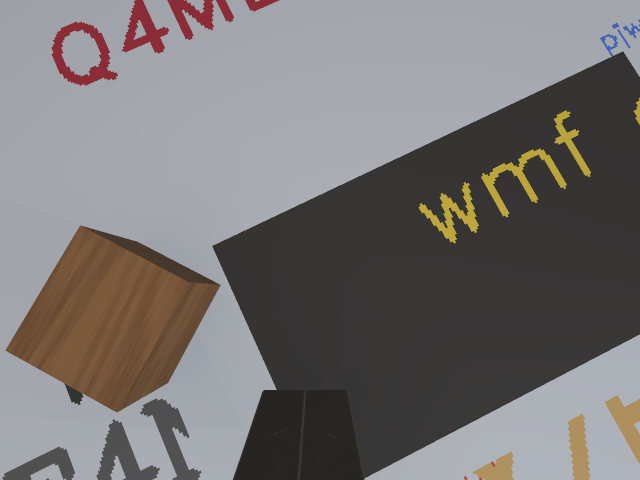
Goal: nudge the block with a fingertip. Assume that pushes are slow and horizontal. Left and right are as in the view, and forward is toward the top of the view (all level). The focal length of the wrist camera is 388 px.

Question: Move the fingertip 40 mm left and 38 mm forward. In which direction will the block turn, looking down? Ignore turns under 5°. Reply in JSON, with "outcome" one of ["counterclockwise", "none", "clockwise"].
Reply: {"outcome": "counterclockwise"}
